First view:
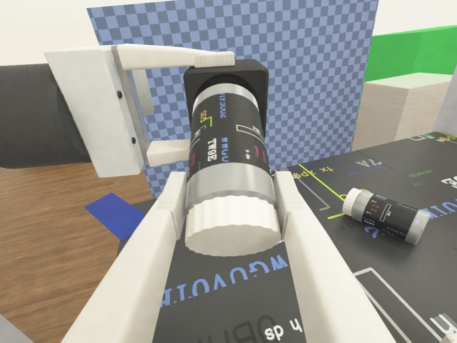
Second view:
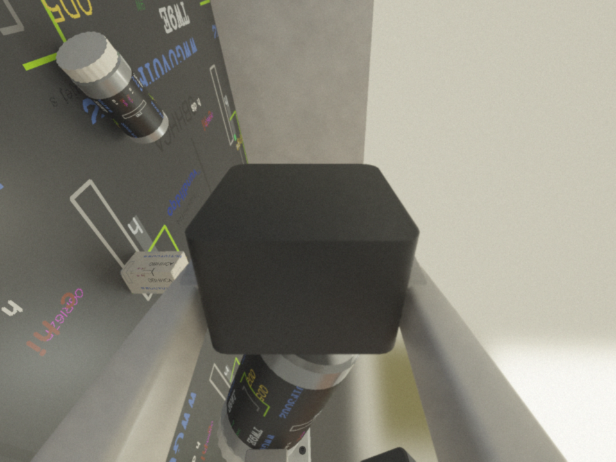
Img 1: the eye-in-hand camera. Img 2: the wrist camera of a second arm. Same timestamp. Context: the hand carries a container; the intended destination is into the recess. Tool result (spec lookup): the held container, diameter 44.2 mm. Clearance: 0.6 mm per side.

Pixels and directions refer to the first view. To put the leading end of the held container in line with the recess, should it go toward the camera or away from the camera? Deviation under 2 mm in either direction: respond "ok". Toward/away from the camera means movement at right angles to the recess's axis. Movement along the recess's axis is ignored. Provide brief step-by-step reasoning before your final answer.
The first view: leading end at (225, 111), recess at (226, 109)
The second view: leading end at (314, 321), recess at (307, 294)
Let g be the gap along the axis, d the offset away from the first view's camera, and s the offset to the right in the first view
s ≈ -0.5 mm
In the first view it looks 1.1 mm out along the axis: 0.3 g + 0.96 d + 0.01 s = 1.1
In the second view it looks 10.6 mm out along the axis: 0.74 g - 0.04 d - 0.67 s = 10.6
Solving: g = 13.7 mm, d = -3.1 mm
Final answer: Away

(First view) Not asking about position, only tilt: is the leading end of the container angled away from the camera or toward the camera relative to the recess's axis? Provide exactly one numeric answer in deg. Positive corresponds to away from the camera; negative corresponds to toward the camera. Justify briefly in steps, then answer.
If it were straight, the container would be seen about 18° from end-on
It's seen about 38° from end-on
Its tail end leans 38 - 18 = 20° away from the camera, so its leading end points toward the camera
Final answer: -20
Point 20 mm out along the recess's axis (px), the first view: (227, 118)
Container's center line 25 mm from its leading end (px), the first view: (227, 137)
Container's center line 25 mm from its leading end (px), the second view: (294, 358)
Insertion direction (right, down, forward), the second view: [0.00, -0.87, -0.50]
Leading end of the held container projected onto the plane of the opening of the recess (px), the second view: (315, 296)
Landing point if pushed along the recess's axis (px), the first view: (224, 105)
